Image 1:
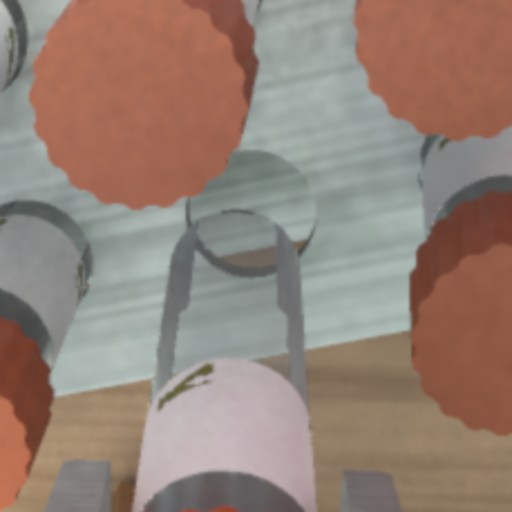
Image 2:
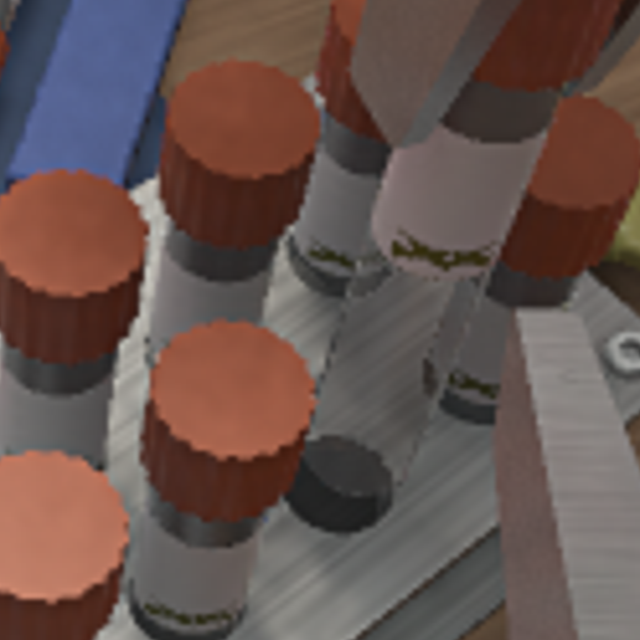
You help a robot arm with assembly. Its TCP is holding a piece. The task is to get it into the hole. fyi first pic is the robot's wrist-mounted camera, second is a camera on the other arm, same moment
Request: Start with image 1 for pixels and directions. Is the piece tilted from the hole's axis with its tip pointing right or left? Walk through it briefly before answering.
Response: Tip at (234, 270)
30 mm back along its center line: (229, 404)
If it were straight, that would be at (203, 416)
The difference has a component of 22.3 px right
At about 13.19 px/mm, that's 22.3 / 13.19 = 1.7 mm
Its tail end leans asin(1.7 / 30) = 3° that way, so its tip points left
Answer: left

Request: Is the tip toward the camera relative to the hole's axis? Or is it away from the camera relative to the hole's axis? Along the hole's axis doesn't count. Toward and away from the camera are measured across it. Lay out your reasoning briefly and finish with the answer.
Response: Image 1: tip at (234, 270), hole at (250, 215)
Image 2: tip at (355, 453), hole at (337, 484)
Let g be the gap along the axis, d the offset away from image 1's camera, and s the offset to the right in image 1
s ≈ -0.4 mm
In image 1 it looks 5.1 mm out along the axis: 0.34 g + 0.94 d = 5.1
In image 2 it looks 3.6 mm out along the axis: 0.54 g - 0.69 d + 0.49 s = 3.6
Solving: g = 9.5 mm, d = 2.0 mm
Answer: away

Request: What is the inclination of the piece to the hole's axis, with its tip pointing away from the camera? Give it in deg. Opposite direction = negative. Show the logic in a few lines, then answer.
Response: If it were straight, the piece would be seen about 22° from end-on
It's seen about 19° from end-on
Its tail end leans 22 - 19 = 3° toward the camera, so its tip points away from the camera
Answer: 3
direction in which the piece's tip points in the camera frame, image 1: [0.07, -0.53, 0.85]
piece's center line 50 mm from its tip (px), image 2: (476, 120)
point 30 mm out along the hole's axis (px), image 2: (388, 326)
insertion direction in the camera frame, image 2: [-0.07, 0.50, 0.86]
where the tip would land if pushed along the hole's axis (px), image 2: (340, 500)
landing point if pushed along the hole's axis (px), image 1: (242, 233)
